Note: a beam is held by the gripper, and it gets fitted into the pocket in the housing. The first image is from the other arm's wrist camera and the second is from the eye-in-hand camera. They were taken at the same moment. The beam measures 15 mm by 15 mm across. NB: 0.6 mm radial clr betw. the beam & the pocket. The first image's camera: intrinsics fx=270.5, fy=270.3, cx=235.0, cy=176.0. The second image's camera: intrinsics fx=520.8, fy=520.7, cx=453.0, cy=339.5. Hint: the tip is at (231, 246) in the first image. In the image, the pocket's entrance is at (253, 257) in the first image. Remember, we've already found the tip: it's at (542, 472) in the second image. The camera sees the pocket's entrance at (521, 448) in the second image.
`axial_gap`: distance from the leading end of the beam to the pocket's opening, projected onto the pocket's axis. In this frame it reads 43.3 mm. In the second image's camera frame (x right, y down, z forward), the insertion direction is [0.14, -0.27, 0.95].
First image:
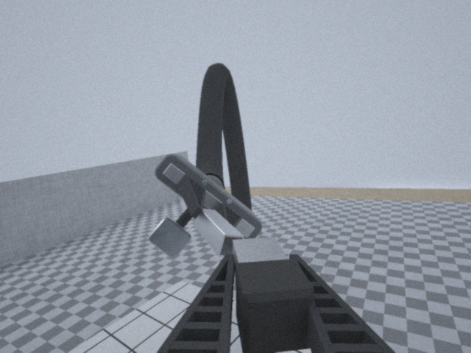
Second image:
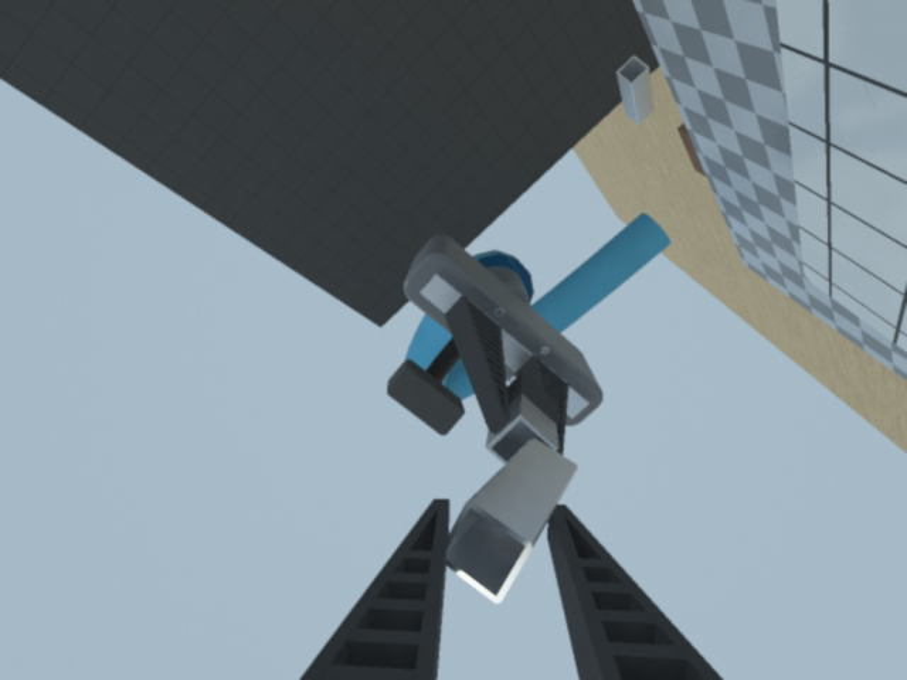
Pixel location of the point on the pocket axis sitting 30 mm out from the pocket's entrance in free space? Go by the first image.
(243, 231)
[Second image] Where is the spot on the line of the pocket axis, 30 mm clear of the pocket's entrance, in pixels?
(520, 493)
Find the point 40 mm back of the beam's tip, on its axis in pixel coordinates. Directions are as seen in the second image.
(498, 531)
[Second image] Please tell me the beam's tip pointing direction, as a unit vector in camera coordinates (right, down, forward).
[0.39, -0.07, 0.92]
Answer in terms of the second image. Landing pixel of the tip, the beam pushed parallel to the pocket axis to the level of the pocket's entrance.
(539, 410)
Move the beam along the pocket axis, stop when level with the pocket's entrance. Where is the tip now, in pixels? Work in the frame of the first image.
(241, 288)
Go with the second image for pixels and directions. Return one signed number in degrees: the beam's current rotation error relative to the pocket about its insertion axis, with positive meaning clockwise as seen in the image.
-17
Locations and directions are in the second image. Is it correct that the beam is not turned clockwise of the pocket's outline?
Yes
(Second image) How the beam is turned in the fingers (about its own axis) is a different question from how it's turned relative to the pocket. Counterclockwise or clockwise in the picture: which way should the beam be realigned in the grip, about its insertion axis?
counterclockwise
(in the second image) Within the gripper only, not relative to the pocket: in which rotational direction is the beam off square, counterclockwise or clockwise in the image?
Clockwise
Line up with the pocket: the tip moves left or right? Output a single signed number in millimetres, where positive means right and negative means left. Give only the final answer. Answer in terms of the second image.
-6.7
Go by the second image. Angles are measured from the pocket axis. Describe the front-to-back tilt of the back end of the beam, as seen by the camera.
Leaning toward the camera
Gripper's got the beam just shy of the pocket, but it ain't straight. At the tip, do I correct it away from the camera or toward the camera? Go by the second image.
Toward
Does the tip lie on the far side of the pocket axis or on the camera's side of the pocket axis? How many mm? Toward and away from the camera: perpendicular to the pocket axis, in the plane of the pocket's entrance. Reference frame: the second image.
Camera's side, 15.2 mm
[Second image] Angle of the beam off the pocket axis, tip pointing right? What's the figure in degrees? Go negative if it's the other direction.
15
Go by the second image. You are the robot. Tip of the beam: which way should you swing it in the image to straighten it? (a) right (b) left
b
